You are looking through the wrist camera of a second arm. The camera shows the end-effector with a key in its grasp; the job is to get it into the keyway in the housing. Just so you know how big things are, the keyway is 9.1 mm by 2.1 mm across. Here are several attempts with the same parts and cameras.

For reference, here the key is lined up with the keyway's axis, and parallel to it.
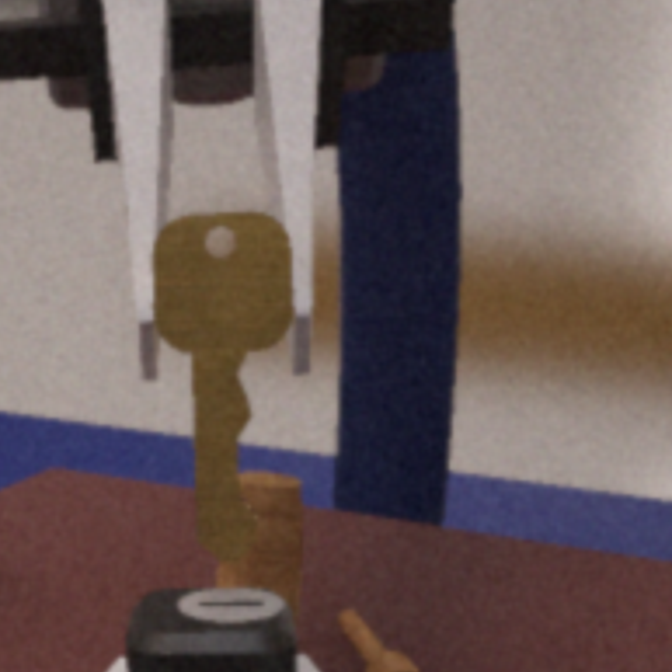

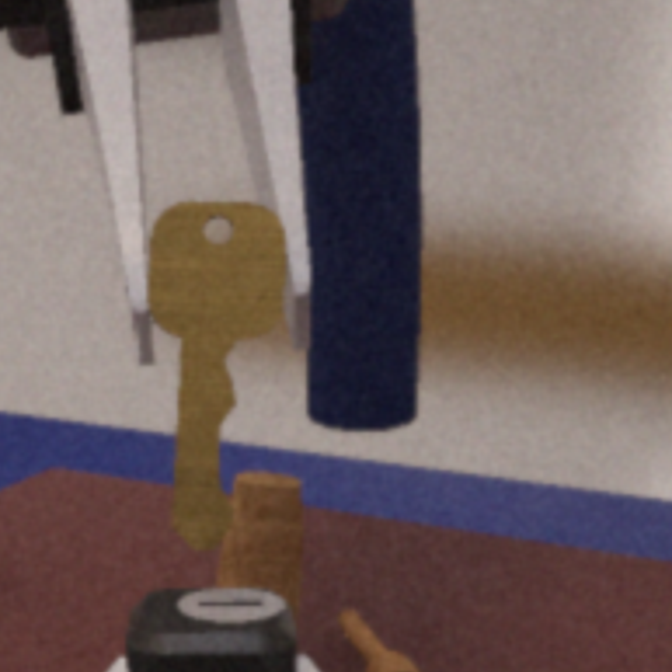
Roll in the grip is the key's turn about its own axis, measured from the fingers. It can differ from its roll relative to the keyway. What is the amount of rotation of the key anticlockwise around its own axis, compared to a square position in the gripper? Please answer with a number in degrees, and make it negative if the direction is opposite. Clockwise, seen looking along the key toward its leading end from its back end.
1

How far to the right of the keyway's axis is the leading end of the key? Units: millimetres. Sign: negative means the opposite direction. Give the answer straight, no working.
-4

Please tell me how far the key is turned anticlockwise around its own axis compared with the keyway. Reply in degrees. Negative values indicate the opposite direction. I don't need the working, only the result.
2

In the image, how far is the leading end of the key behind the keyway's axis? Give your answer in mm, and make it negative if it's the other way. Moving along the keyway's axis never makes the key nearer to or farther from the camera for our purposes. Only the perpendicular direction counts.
-1

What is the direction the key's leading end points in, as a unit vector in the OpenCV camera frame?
[-0.04, 1.00, 0.05]

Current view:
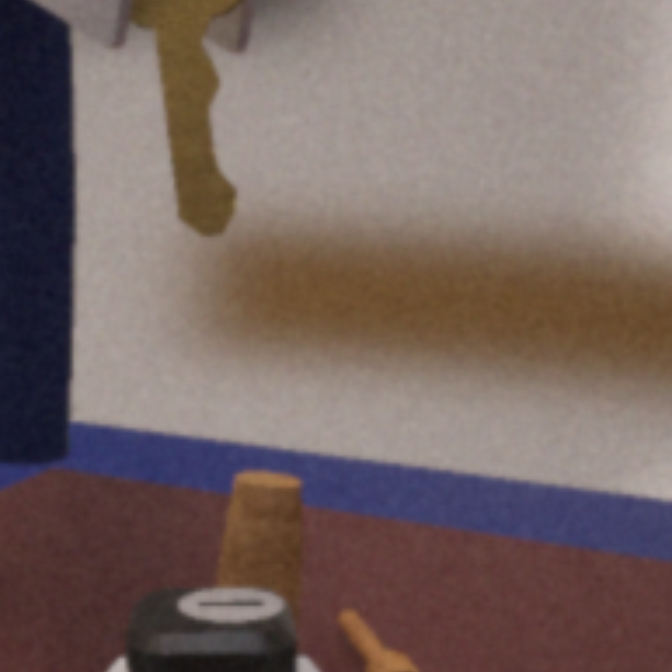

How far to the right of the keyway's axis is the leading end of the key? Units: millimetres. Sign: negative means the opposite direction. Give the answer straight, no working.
-1

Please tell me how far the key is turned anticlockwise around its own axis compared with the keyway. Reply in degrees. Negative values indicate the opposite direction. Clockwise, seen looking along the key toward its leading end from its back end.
-5

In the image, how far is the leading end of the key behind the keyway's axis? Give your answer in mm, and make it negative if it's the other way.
9

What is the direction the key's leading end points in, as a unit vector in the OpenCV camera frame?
[0.15, 0.98, 0.17]

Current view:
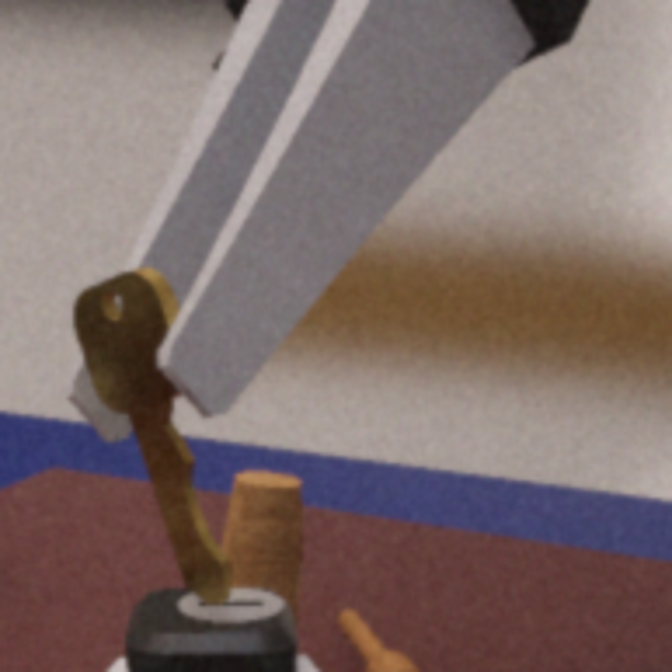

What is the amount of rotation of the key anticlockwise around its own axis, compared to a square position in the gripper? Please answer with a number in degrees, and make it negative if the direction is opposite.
0

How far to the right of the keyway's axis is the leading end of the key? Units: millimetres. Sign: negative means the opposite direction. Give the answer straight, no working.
-2

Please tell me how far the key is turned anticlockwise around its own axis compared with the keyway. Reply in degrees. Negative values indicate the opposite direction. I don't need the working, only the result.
-42

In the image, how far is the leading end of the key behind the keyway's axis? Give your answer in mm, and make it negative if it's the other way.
-1

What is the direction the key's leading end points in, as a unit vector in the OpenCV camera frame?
[0.32, 0.95, 0.06]

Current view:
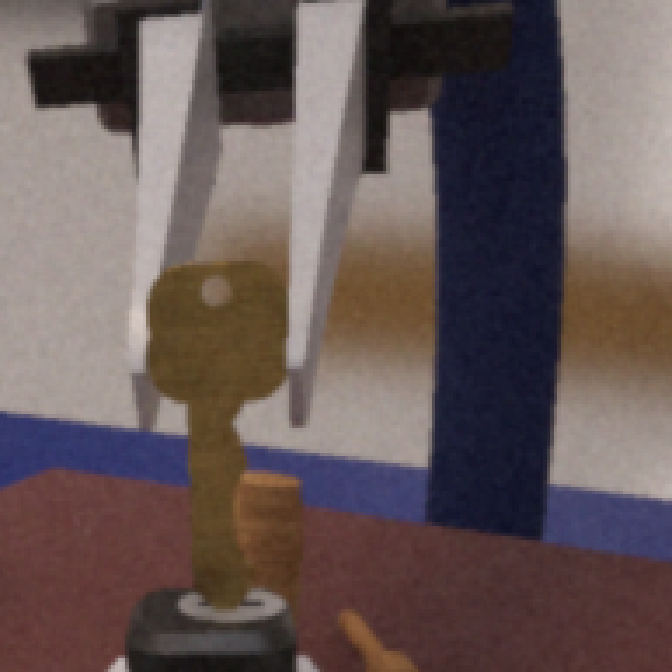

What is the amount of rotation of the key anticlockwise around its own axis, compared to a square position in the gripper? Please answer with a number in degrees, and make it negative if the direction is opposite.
7

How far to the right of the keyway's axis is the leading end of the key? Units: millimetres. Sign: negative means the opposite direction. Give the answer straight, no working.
-1

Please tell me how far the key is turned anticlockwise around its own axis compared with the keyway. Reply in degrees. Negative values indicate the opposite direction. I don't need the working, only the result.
1

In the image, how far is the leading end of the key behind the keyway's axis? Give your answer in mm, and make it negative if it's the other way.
-2

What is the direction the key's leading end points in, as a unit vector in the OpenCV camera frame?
[0.05, 0.98, 0.20]

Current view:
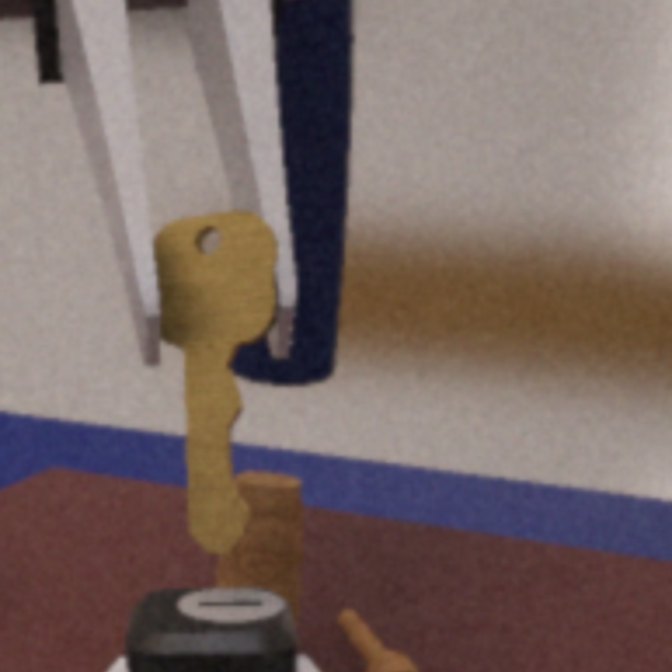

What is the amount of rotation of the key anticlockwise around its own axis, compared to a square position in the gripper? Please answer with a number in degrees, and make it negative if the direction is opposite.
-26

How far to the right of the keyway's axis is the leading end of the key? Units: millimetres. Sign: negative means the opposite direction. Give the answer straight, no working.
-1

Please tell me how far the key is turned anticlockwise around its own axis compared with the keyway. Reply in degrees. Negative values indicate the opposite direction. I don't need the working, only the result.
-20

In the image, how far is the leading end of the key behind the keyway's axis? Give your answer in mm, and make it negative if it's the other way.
-1

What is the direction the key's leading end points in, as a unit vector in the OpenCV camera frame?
[0.03, 1.00, -0.05]

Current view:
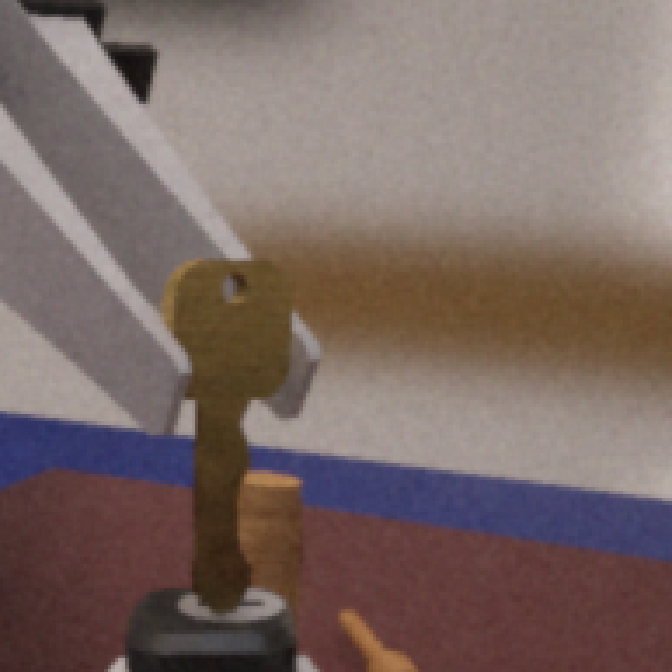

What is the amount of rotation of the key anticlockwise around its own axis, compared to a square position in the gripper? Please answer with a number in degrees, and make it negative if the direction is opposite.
-1

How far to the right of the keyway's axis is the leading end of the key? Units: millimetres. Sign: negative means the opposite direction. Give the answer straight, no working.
-1

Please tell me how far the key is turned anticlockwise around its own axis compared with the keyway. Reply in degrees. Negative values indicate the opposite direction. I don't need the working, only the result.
33

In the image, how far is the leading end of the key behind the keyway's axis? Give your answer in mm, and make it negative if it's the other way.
-5

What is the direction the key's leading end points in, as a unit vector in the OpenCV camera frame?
[0.00, 0.99, 0.15]

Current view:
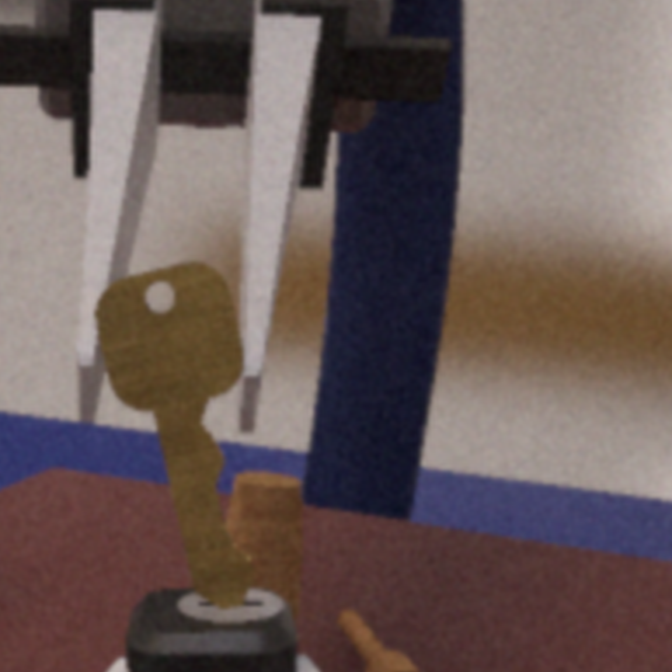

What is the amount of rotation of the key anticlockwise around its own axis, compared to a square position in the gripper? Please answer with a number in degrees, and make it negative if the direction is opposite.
0

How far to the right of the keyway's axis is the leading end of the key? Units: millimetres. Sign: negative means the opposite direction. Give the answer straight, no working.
0

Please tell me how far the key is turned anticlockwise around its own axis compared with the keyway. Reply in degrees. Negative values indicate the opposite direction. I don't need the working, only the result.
0

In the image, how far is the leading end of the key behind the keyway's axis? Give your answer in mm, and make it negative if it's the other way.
-2

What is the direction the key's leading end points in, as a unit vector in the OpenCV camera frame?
[0.24, 0.96, 0.13]
